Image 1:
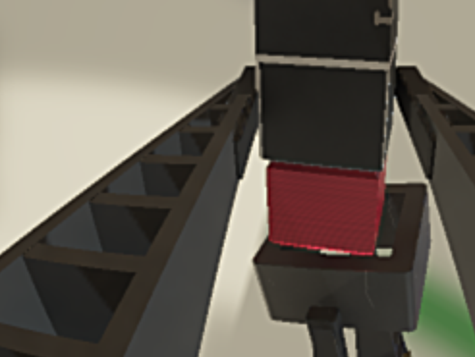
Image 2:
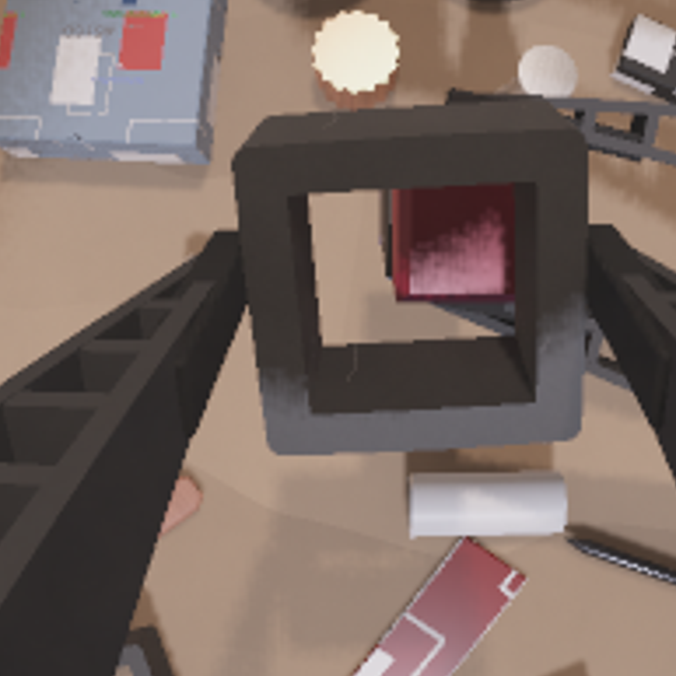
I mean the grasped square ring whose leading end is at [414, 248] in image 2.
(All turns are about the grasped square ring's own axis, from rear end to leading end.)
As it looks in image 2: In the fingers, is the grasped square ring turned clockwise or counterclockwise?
counterclockwise
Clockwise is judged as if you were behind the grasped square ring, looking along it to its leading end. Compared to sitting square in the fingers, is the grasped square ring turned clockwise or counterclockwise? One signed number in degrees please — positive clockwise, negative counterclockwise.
-2
